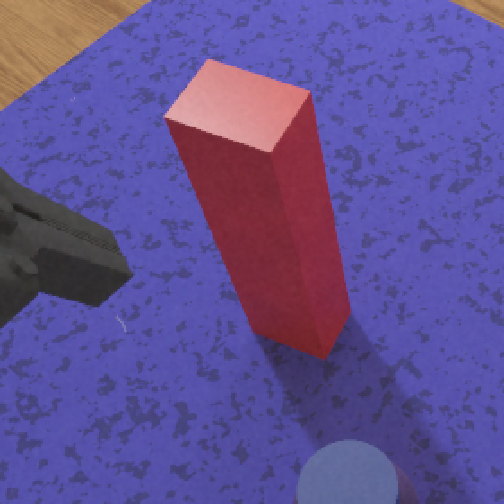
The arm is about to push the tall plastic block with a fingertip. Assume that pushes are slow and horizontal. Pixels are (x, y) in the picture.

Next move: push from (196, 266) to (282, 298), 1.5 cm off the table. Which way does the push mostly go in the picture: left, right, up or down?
right

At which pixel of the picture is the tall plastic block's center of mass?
(276, 234)

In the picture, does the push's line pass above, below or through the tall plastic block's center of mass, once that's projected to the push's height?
Through it

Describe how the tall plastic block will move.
It slides along with almost no turn.
